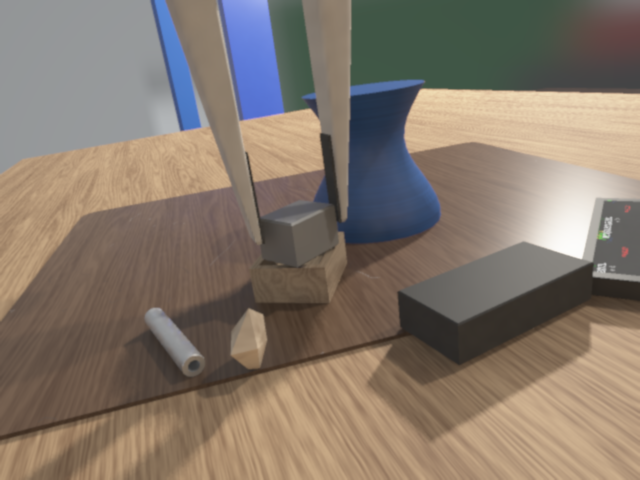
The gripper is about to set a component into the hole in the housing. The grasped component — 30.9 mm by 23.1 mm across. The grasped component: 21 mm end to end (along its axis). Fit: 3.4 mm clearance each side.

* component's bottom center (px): [301, 252]
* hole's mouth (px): [299, 249]
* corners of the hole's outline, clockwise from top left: [282, 236], [335, 234], [319, 264], [258, 265]
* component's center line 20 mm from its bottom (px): [296, 213]
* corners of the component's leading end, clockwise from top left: [265, 259], [304, 239], [336, 245], [297, 267]
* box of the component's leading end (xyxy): [265, 239, 336, 267]
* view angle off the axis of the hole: 69°
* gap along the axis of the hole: 1.3 mm
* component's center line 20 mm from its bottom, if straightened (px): [295, 213]
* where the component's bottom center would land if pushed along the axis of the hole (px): [301, 254]
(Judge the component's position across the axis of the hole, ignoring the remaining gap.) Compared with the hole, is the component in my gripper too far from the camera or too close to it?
It's too close to the camera.
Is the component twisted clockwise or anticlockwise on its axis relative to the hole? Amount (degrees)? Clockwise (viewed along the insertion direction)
clockwise, 26°
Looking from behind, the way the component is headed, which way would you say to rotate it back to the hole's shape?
Counterclockwise.
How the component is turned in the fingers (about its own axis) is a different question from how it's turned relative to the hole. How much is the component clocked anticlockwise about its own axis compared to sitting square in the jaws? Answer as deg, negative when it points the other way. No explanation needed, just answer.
28
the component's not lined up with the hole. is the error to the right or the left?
to the right
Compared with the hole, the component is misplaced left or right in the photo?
Right
